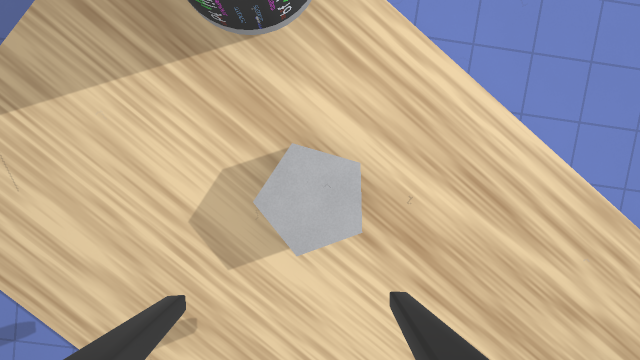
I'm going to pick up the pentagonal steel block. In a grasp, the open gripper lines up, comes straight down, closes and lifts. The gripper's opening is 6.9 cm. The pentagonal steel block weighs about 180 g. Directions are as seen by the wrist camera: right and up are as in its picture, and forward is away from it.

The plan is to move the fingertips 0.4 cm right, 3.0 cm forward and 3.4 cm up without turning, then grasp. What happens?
It's held firmly, and lifts cleanly.
